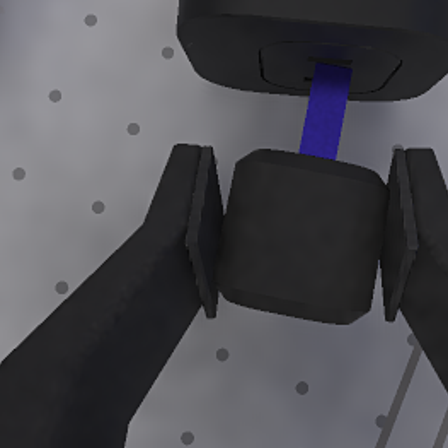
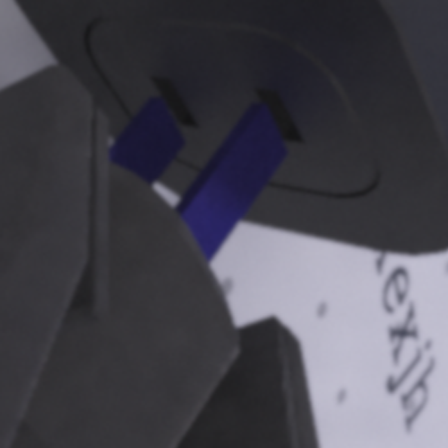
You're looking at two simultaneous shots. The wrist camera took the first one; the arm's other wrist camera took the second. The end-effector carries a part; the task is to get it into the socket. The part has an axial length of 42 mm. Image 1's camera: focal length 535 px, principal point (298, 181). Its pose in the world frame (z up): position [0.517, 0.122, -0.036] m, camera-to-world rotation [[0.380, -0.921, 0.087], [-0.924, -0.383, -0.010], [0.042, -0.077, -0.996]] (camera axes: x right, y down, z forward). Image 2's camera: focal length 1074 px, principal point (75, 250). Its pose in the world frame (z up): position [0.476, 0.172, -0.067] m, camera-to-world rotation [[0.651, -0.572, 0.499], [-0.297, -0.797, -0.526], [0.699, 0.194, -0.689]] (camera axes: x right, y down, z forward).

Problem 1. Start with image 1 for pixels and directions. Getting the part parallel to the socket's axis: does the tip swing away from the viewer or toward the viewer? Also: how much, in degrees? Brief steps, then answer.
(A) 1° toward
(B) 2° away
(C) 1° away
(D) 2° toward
If it were straight, the part would be seen about 74° from end-on
It's seen about 73° from end-on
Its tail end leans 74 - 73 = 1° toward the viewer, so its tip points away from the viewer
Answer: A
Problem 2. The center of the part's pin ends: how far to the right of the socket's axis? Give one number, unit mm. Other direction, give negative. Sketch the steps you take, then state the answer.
Tip at (332, 76), socket at (326, 71)
Gap along the axis ≈ 0.6 mm
Pushed straight in, it lands at (332, 73)
Its miss has a component of 6.4 px to the right
Scale that way ≈ 5.52 px/mm
Offset = 6.4 / 5.52 = 1.2 mm
Answer: 1.2
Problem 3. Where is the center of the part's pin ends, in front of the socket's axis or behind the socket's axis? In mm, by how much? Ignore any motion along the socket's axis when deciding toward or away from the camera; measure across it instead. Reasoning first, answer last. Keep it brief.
Image 1: tip at (332, 76), socket at (326, 71)
Image 2: tip at (219, 121), socket at (225, 109)
Let g be the gap along the axis, d the offset away from image 1's camera, and s the offset to the right in image 1
s ≈ 1.2 mm
In image 1 it looks 0.9 mm out along the axis: 0.96 g + 0.28 d = 0.9
In image 2 it looks 0.2 mm across the axis (right is positive): -0.67 d + 0.75 s = 0.2
Solving: g = 0.6 mm, d = 1.0 mm
Answer: Behind, 1.0 mm
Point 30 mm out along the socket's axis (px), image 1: (313, 238)
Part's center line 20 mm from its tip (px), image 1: (311, 184)
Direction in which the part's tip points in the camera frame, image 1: [0.19, -0.98, 0.10]
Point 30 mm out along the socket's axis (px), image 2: (59, 363)
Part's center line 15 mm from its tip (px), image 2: (136, 230)
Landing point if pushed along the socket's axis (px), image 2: (222, 116)
